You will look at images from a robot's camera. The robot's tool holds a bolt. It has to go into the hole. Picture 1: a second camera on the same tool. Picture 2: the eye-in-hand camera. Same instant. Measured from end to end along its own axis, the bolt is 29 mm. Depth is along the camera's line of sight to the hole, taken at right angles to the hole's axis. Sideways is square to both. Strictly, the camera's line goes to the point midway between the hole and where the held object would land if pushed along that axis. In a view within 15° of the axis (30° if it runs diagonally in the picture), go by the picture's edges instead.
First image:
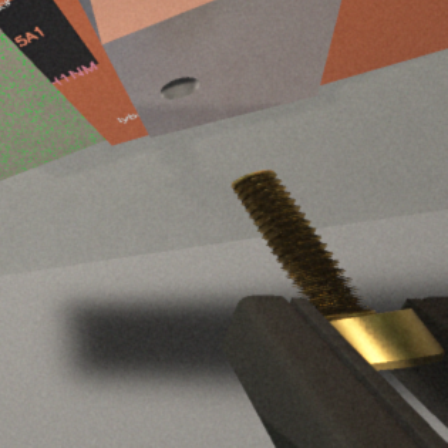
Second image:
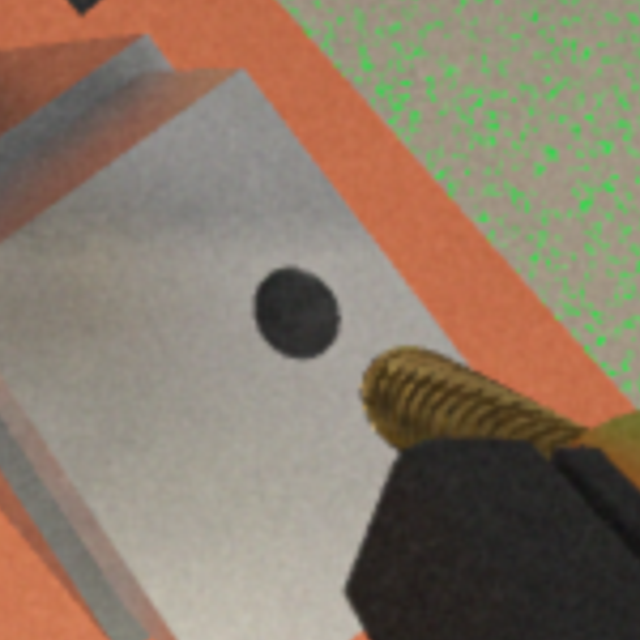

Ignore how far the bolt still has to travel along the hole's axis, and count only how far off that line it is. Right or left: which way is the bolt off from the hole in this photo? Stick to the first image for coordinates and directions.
It's off to the right.
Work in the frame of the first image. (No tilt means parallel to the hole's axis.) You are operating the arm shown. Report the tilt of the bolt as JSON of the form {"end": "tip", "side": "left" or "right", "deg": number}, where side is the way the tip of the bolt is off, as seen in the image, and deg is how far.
{"end": "tip", "side": "left", "deg": 8}
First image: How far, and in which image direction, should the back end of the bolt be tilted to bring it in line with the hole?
8° to the left
